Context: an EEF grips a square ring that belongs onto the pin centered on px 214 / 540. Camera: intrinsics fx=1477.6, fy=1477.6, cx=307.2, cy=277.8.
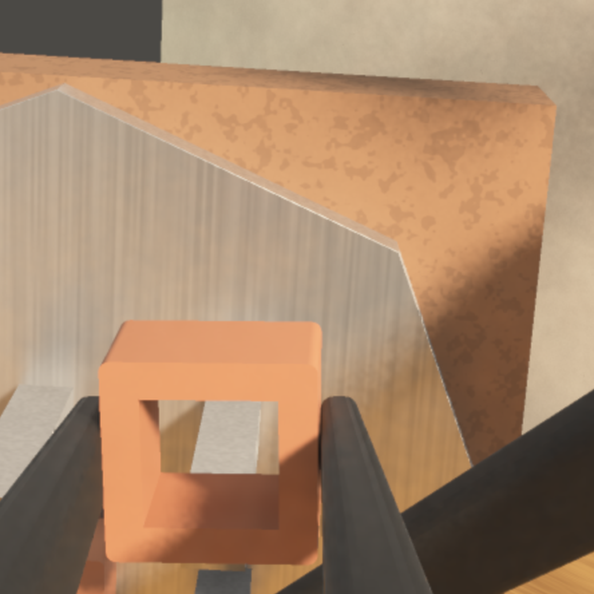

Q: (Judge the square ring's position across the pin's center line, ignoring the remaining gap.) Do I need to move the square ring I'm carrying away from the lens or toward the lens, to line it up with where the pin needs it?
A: I need to move it away from the lens.
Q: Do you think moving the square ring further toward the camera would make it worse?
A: Yes
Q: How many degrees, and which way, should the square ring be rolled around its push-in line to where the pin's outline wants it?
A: 3.4° clockwise.
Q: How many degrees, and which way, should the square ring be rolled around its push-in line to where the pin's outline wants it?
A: 3.4° clockwise.
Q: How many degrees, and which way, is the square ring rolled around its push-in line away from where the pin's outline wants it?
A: 3.4° counterclockwise.
